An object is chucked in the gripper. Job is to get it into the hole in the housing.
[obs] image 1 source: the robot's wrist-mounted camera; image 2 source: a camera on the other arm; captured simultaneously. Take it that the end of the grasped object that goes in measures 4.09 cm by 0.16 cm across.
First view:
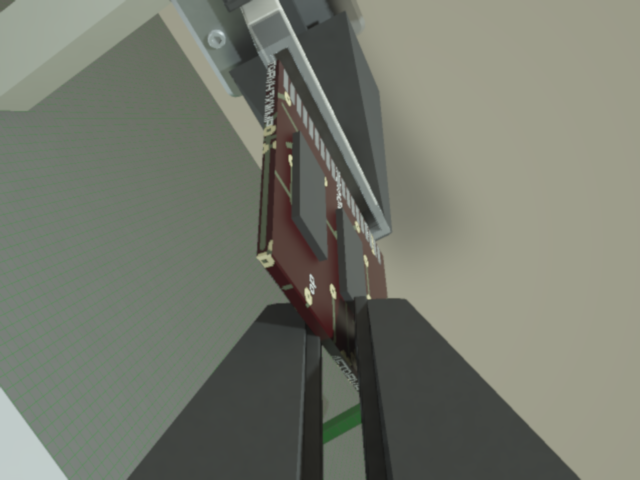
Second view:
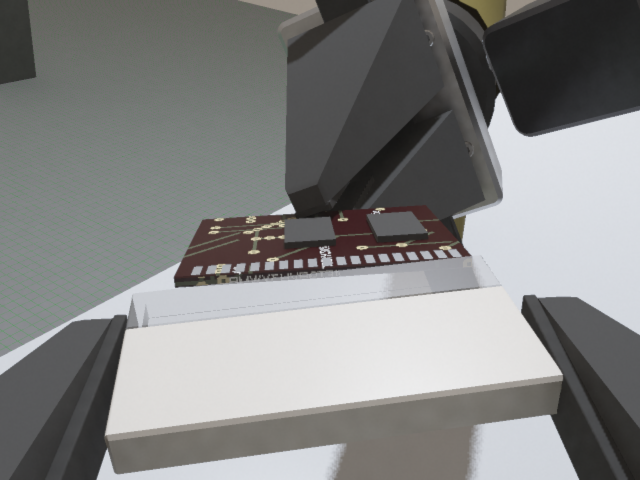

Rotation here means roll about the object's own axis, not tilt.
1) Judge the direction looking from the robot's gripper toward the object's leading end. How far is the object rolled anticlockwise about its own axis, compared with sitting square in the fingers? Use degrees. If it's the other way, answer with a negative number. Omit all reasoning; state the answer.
20

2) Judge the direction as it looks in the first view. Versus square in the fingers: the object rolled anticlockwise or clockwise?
Anticlockwise

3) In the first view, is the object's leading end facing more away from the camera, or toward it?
Away
